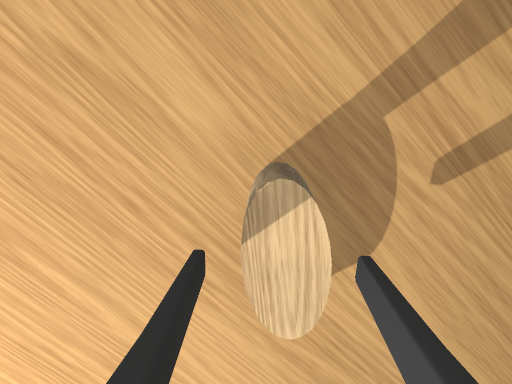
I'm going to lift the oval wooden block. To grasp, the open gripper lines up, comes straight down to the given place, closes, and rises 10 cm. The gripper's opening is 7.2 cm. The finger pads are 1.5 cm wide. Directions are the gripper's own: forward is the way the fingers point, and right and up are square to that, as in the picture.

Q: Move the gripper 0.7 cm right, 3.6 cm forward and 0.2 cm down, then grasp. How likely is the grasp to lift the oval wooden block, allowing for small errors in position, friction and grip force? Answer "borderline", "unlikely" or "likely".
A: likely
